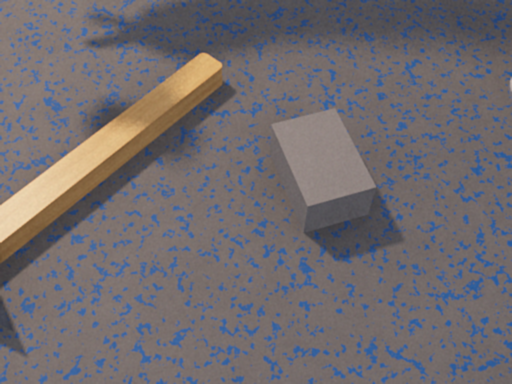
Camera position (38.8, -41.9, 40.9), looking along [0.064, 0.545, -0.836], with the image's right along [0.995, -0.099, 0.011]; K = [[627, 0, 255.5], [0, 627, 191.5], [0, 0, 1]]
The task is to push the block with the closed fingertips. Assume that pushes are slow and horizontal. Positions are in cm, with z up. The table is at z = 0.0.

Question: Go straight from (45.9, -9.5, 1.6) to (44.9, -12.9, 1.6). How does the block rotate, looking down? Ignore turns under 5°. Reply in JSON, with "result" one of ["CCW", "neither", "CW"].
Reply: {"result": "CCW"}
